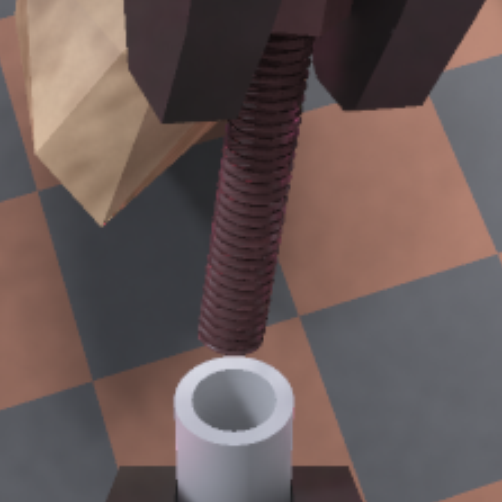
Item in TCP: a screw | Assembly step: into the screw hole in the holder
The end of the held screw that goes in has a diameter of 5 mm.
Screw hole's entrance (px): (234, 399)
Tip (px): (230, 336)
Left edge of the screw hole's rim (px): (191, 399)
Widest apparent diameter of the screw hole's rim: 84 px
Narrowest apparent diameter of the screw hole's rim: 62 px
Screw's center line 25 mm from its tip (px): (278, 26)
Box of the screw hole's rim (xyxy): [192, 369, 276, 431]
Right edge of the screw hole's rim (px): (276, 399)
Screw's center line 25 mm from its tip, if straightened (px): (230, 46)
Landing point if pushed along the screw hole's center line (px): (230, 416)
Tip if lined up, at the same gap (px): (234, 319)
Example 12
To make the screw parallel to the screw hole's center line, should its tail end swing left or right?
Left
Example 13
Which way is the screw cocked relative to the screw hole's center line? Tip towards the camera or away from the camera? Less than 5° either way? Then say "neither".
Towards
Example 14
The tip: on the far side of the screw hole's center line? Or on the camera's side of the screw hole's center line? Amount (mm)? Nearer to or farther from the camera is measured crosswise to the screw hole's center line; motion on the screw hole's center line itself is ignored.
Camera's side, 2 mm
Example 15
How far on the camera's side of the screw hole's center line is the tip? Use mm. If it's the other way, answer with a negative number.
2
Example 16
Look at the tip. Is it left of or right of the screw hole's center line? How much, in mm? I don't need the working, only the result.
0 mm
